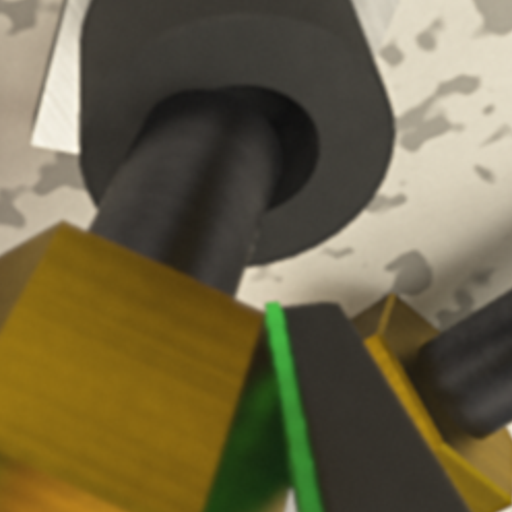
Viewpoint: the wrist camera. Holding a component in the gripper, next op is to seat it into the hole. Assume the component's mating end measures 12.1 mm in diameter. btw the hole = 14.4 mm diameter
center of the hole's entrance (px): (236, 154)
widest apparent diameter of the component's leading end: 145 px
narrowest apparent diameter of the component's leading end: 111 px
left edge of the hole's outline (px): (154, 167)
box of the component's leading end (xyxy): [141, 89, 281, 206]
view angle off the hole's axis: 37°
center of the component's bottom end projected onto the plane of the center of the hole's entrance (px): (207, 134)

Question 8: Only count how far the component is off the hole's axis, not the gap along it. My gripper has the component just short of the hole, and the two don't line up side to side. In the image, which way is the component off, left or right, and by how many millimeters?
Left, 2.1 mm

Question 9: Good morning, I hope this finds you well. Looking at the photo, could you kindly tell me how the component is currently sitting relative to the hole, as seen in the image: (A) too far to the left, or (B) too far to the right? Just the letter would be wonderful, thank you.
A

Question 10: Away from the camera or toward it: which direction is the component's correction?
Away from the camera.

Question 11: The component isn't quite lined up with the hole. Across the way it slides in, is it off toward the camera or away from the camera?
toward
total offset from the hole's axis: 3.3 mm
